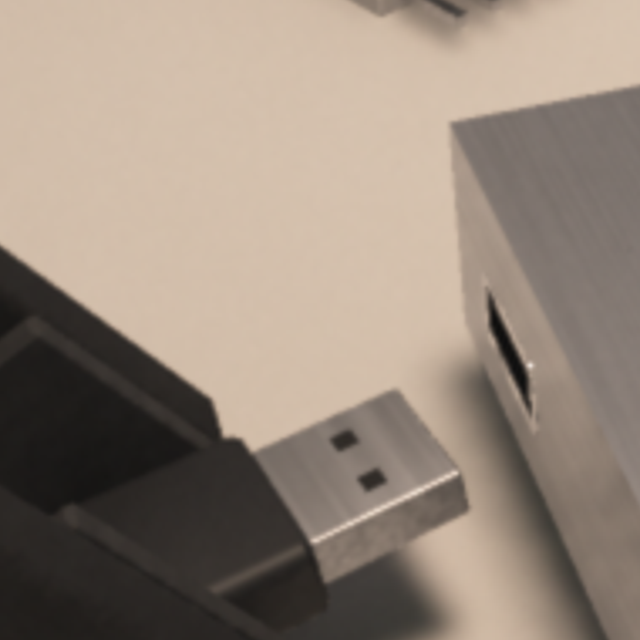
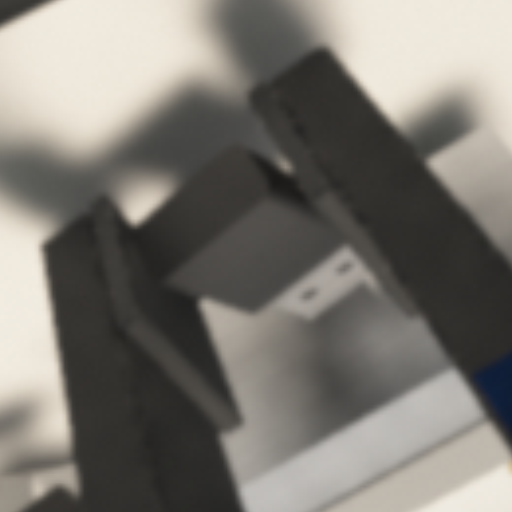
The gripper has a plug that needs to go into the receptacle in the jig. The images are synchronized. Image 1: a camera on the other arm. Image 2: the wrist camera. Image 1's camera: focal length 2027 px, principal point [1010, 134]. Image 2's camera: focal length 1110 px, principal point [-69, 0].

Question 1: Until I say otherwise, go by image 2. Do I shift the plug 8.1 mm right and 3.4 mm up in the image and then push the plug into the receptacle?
No. Swing the plug's rear end 11° right, pivoting on its tip. Then make that move, and push it straight in.
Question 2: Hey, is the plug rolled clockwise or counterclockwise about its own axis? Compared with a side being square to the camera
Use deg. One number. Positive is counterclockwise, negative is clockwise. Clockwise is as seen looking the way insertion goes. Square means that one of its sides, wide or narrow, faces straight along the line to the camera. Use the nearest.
-33
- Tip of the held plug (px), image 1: [433, 448]
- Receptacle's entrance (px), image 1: [509, 351]
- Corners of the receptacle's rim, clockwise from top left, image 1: [485, 281], [530, 375], [533, 422], [489, 328]
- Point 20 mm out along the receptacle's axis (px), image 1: [257, 413]
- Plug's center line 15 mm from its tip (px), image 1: [245, 537]
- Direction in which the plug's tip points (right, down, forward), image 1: [0.79, -0.37, 0.49]
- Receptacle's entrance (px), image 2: [421, 252]
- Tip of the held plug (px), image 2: [339, 274]
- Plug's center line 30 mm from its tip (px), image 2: [200, 215]
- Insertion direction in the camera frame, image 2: [0.55, 0.40, 0.74]
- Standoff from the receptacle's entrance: 8.6 mm
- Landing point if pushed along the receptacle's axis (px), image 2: [358, 289]
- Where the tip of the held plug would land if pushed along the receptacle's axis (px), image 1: [541, 419]
